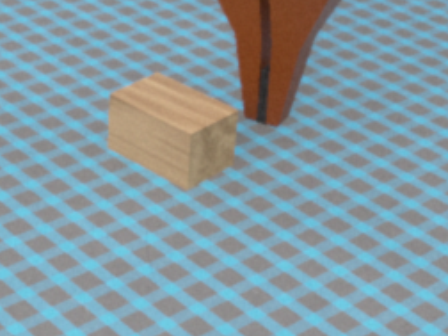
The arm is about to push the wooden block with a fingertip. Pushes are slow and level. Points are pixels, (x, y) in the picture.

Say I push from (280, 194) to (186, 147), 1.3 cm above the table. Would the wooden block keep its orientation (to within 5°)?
No
